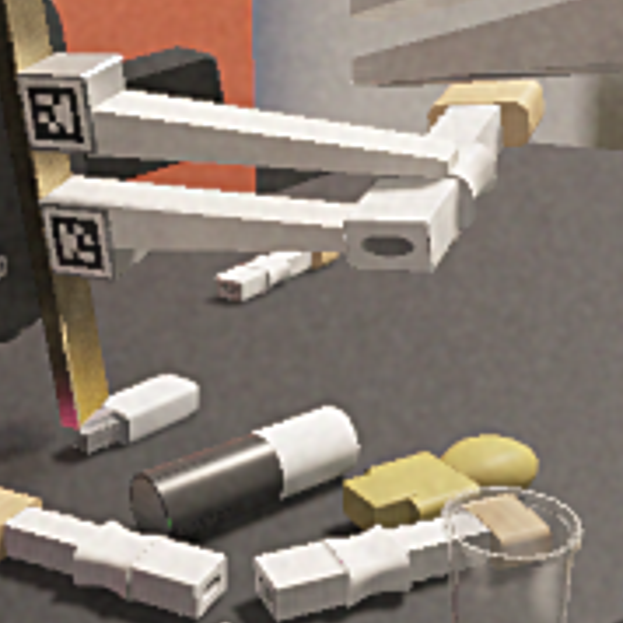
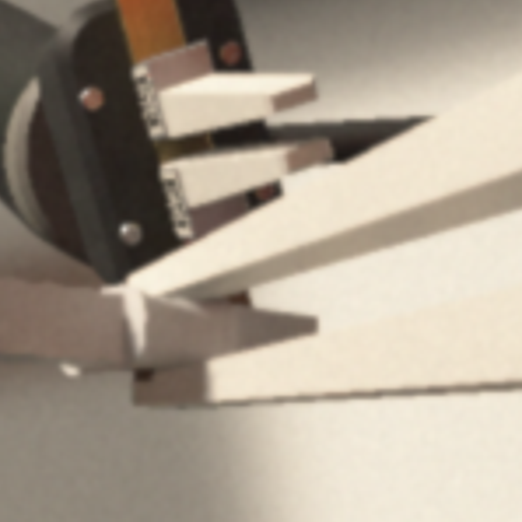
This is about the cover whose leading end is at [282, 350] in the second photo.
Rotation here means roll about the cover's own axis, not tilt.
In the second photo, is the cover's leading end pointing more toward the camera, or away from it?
Away
